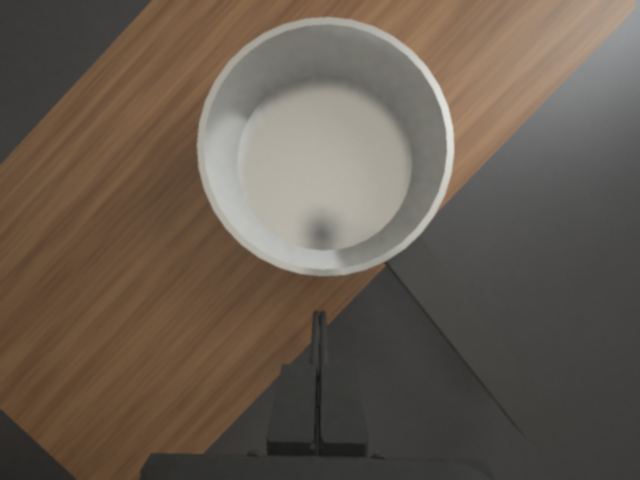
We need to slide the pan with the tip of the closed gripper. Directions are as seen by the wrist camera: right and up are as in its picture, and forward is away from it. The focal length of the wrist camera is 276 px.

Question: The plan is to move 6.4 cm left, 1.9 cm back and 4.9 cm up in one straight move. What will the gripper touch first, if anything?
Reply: Nothing
